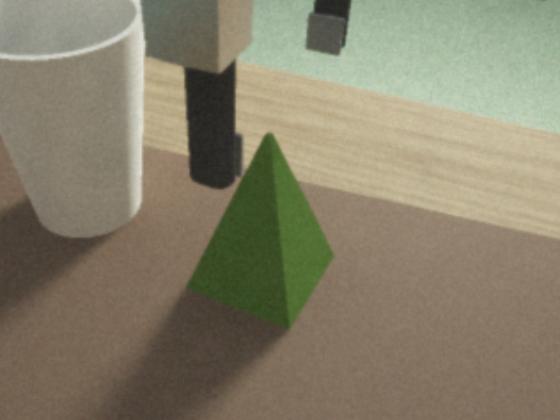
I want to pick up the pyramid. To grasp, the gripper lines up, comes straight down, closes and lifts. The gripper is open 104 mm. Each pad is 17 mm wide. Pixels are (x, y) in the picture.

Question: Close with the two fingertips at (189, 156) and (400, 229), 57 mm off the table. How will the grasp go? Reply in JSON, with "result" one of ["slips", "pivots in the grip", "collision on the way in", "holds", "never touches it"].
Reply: {"result": "holds"}
